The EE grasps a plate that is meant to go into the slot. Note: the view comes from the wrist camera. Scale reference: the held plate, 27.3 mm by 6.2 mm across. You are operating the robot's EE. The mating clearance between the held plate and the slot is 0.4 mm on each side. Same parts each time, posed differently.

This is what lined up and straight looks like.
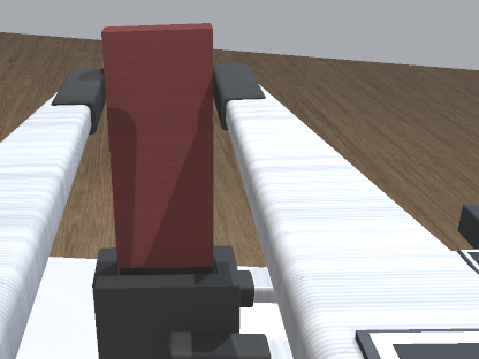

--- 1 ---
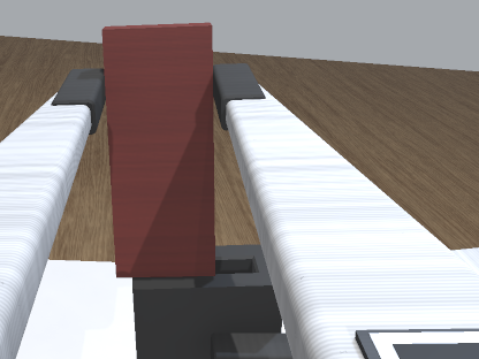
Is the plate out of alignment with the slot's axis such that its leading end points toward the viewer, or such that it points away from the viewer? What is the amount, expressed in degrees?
Toward, 6°
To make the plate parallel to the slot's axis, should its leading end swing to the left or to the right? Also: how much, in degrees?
0°
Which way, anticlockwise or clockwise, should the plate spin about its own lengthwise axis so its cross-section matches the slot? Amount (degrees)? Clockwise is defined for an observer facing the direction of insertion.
Anticlockwise, 1°
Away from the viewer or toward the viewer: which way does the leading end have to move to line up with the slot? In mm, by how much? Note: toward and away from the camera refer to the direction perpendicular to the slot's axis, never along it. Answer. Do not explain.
Away, 3.3 mm
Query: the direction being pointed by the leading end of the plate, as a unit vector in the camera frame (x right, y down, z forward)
[0.04, 0.97, 0.23]

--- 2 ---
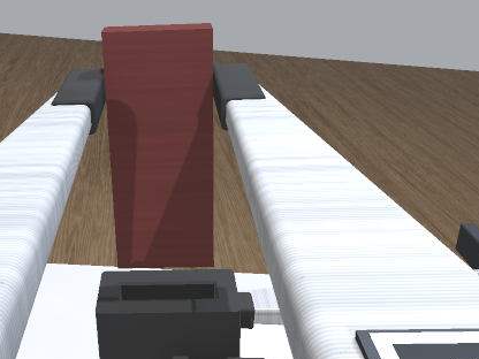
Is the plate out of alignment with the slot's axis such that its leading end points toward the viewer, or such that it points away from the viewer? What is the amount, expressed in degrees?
0°
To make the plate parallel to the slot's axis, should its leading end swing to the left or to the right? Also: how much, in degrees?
0°
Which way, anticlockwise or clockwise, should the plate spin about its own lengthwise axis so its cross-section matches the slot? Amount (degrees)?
0°
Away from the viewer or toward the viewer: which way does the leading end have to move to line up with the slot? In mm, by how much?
Away, 0.1 mm
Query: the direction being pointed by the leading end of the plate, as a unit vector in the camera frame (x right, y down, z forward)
[0.04, 0.94, 0.33]

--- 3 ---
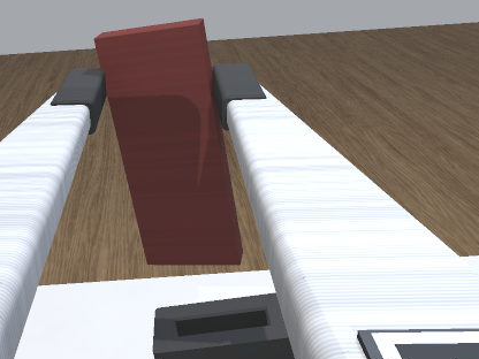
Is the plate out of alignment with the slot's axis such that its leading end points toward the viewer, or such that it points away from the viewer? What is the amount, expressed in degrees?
0°
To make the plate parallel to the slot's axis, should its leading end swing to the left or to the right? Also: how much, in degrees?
0°
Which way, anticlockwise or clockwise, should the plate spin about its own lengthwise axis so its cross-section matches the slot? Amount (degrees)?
Anticlockwise, 13°
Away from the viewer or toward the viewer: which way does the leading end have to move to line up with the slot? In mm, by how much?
Away, 0.6 mm
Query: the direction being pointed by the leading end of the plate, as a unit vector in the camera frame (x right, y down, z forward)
[0.20, 0.93, 0.32]

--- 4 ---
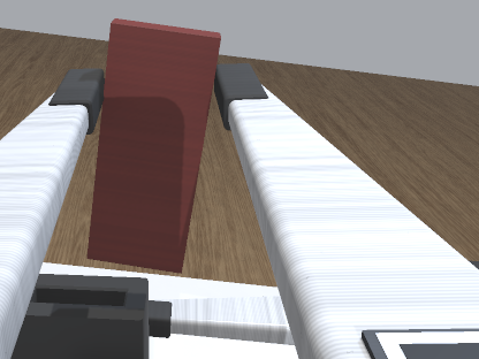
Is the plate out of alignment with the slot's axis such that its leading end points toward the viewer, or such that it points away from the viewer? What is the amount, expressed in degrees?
Away, 1°
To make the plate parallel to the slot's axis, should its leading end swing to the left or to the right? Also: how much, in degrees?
Right, 8°
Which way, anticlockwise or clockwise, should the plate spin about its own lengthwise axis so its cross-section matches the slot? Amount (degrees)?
0°
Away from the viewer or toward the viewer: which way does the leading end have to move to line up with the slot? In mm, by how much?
Away, 3.9 mm
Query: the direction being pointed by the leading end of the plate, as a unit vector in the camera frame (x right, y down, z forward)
[-0.12, 0.94, 0.33]

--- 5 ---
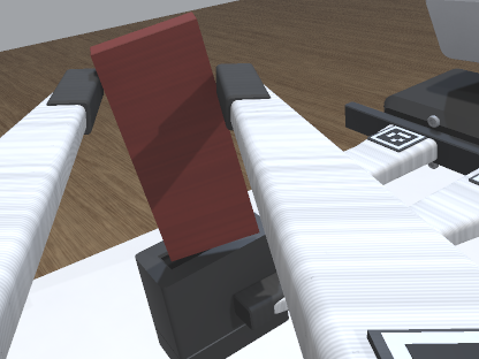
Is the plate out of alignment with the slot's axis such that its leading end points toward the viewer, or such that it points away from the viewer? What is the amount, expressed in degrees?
Away, 3°
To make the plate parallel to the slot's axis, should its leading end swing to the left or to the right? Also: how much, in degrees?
Left, 6°
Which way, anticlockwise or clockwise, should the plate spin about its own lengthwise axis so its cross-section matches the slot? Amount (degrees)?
Anticlockwise, 21°
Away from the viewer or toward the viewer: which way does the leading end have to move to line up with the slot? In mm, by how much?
Away, 5.9 mm
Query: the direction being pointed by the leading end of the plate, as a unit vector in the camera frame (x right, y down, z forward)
[0.31, 0.85, 0.43]

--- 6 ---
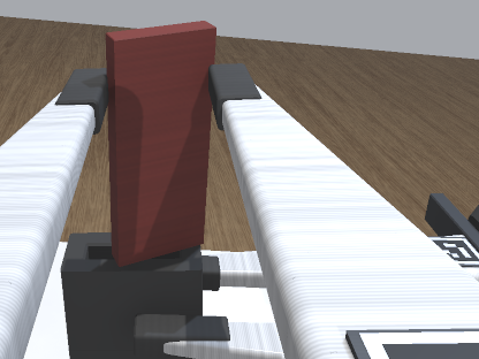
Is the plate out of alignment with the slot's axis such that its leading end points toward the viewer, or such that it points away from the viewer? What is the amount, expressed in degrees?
Away, 5°
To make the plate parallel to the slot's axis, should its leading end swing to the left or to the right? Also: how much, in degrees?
Right, 2°
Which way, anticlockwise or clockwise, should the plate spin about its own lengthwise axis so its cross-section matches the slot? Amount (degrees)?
Clockwise, 24°
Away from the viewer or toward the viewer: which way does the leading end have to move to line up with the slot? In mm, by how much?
Away, 0.5 mm
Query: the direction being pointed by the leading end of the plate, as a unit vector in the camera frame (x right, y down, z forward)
[0.00, 0.90, 0.44]

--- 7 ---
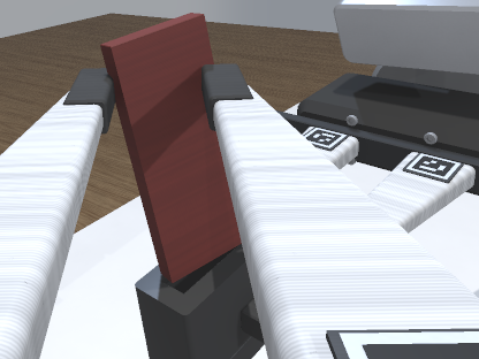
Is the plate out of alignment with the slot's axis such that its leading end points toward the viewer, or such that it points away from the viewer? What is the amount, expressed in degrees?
Toward, 4°
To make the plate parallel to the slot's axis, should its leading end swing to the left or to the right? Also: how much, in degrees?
Left, 5°
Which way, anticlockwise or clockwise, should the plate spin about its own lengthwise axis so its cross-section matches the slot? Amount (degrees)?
Anticlockwise, 14°
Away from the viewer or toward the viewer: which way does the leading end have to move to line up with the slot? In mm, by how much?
Away, 0.1 mm
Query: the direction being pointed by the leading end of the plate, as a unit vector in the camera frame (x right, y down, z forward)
[0.23, 0.92, 0.33]
